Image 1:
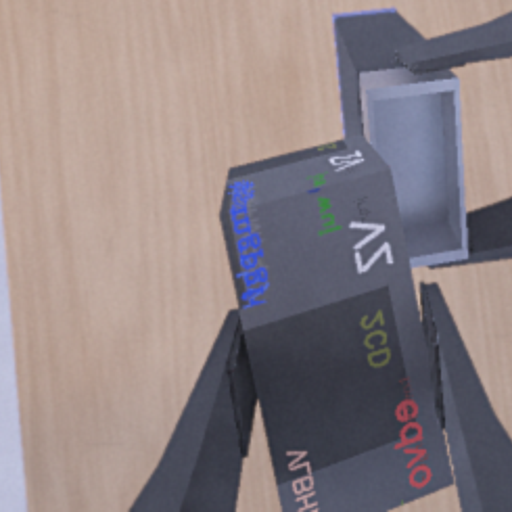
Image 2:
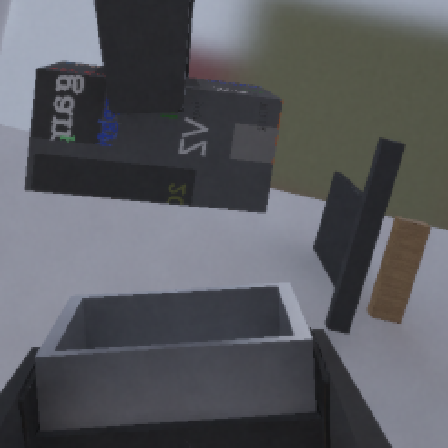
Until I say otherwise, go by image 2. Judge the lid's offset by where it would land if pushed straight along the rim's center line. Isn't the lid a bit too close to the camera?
No
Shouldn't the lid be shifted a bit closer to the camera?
Yes
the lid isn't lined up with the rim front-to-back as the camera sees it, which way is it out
back, away from the camera
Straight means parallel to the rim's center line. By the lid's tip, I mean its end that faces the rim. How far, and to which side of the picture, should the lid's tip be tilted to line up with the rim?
10° to the right
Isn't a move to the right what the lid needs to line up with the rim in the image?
Yes
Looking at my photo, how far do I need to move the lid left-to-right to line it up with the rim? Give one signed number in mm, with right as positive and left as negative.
+5.1 mm
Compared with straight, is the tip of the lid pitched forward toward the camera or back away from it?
The tip is pitched back away from the camera.
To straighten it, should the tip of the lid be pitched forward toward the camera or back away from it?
The tip should be pitched forward toward the camera.
